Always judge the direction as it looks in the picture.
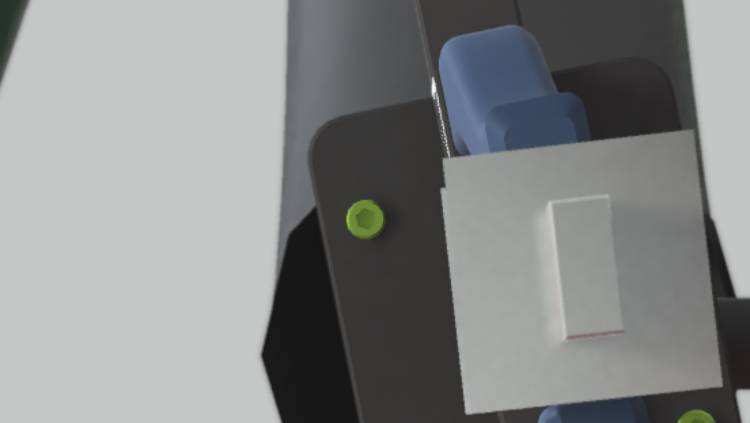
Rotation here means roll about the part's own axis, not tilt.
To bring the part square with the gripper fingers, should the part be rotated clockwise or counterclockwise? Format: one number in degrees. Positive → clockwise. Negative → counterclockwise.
-5.0

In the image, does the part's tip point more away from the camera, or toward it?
toward

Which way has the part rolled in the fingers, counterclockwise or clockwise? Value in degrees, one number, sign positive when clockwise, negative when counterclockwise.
5.0
